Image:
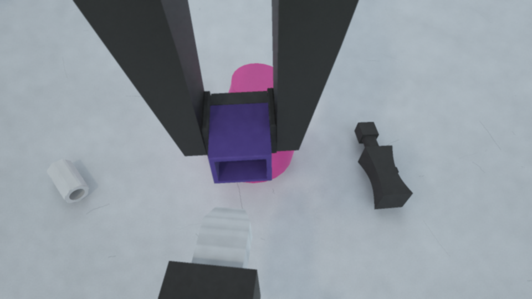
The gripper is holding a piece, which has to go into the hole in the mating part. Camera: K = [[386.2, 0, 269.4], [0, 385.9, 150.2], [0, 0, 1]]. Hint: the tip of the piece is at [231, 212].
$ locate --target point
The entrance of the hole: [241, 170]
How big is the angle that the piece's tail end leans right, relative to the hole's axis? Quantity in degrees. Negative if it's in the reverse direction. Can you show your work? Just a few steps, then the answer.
Leading end at [231, 212]
20 mm back along its center line: [217, 277]
If it were straight, that would be at [230, 279]
The difference has a component of 13.0 px left
At about 3.77 px/mm, that's 13.0 / 3.77 = 3.4 mm
Its tail end leans asin(3.4 / 20) = 10° that way, so its leading end points right
=> -10
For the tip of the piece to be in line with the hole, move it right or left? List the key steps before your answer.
Leading end at [231, 212], hole at [241, 170]
Gap along the axis ≈ 11.9 mm
Pushed straight in, it lands at [231, 179]
Its miss has a component of 10.2 px left
Scale that way ≈ 3.21 px/mm
Offset = 10.2 / 3.21 = 3.2 mm
=> right
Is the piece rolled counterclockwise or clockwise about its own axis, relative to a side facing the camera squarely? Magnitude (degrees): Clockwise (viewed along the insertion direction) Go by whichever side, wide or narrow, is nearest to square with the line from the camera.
counterclockwise, 12 deg
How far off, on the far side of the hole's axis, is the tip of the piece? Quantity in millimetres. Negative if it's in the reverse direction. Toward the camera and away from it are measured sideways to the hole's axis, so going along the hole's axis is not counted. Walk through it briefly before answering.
Leading end at [231, 212], hole at [241, 170]
Gap along the axis ≈ 11.9 mm
Pushed straight in, it lands at [231, 179]
Its miss has a component of 8.7 px away from the camera
Scale that way ≈ 1.76 px/mm
Offset = 8.7 / 1.76 = 4.9 mm
=> 4.9
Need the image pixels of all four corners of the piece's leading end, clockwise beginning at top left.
[215, 206], [244, 209], [246, 218], [218, 216]
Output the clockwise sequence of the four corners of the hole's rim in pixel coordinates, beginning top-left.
[214, 161], [266, 159], [267, 178], [218, 181]
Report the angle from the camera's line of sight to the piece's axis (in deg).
61 deg
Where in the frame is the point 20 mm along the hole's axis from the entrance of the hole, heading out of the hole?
[242, 230]
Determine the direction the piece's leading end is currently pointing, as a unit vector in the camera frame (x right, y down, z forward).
[0.11, -0.76, 0.63]
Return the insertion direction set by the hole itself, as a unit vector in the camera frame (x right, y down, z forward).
[-0.06, -0.80, 0.60]
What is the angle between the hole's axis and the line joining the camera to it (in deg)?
56 deg
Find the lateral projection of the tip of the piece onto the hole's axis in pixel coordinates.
[242, 204]
